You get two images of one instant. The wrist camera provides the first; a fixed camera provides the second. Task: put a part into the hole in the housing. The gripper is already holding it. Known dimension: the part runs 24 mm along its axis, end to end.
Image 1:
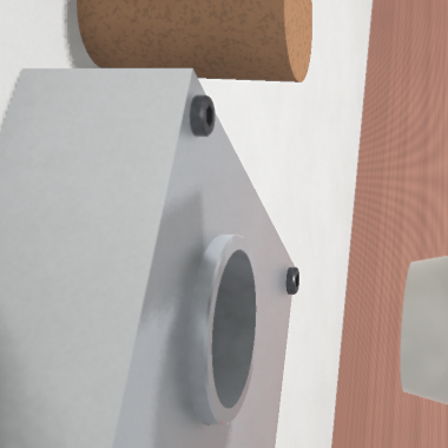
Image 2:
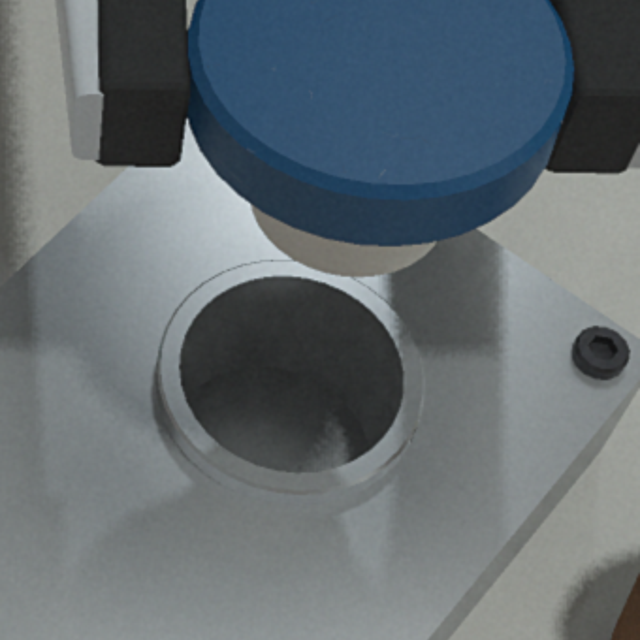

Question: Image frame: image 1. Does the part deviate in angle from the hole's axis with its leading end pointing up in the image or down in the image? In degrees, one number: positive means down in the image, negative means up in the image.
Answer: -3

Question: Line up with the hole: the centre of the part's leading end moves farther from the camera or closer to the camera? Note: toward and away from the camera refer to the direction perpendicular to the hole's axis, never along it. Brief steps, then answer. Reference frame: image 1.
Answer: Image 1: leading end at [408, 325], hole at [236, 327]
Image 2: leading end at [348, 196], hole at [291, 371]
Let g be the gap along the axis, d the offset away from image 1's camera, and s the offset downward in image 1
s ≈ -0.2 mm
In image 1 it looks 28.2 mm out along the axis: 0.96 g + 0.27 d = 28.2
In image 2 it looks 19.7 mm out along the axis: 0.5 g - 0.86 d + 0.13 s = 19.7
Solving: g = 30.8 mm, d = -5.0 mm
Final answer: Farther

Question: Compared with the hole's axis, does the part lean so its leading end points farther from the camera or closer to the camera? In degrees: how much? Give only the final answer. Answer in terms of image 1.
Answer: Farther, 3 deg
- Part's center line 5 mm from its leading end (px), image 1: [437, 327]
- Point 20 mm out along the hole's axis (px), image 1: [349, 327]
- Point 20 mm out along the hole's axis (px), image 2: [315, 284]
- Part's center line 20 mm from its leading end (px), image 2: [374, 71]
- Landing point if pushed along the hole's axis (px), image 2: [308, 339]
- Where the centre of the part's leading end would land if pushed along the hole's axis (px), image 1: [228, 325]

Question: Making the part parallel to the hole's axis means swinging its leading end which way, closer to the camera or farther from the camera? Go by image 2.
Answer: Farther

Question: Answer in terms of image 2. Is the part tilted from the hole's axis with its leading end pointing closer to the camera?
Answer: Yes
